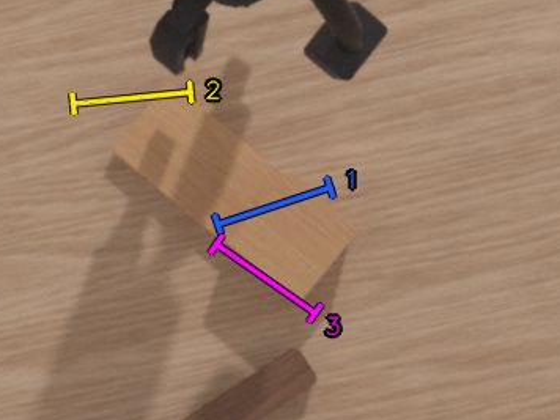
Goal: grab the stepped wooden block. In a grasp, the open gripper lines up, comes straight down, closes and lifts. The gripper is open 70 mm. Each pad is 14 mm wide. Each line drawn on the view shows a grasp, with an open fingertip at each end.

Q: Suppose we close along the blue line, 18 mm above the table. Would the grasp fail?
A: Yes
